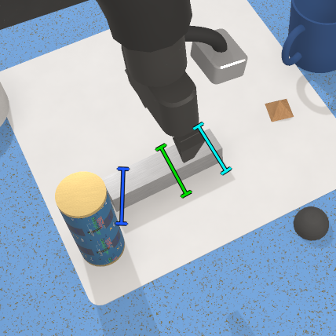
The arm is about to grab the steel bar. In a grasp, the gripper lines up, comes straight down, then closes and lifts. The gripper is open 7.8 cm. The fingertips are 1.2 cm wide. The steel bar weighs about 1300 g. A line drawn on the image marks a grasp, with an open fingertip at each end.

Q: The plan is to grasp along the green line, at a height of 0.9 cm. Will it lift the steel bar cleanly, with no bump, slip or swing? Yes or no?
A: Yes
